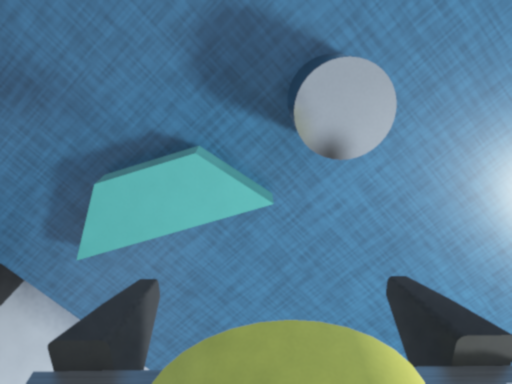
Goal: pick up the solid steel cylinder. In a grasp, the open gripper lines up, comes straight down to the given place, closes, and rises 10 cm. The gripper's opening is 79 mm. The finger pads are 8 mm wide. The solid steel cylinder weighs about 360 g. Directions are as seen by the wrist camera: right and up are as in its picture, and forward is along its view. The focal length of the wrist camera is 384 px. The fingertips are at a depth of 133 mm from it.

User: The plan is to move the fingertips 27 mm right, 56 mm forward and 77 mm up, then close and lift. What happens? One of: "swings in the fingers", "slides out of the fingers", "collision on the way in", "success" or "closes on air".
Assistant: success

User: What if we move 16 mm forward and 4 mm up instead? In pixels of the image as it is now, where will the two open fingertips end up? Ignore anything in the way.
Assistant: (169, 269) and (372, 266)

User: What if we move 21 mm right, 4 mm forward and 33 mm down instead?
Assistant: (221, 379) and (442, 376)

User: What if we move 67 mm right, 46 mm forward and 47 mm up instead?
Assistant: (328, 163) and (497, 161)

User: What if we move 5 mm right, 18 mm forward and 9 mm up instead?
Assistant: (182, 252) and (383, 250)

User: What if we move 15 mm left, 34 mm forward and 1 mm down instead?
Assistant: (143, 271) and (325, 269)

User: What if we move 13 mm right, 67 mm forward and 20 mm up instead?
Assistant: (216, 217) and (368, 215)
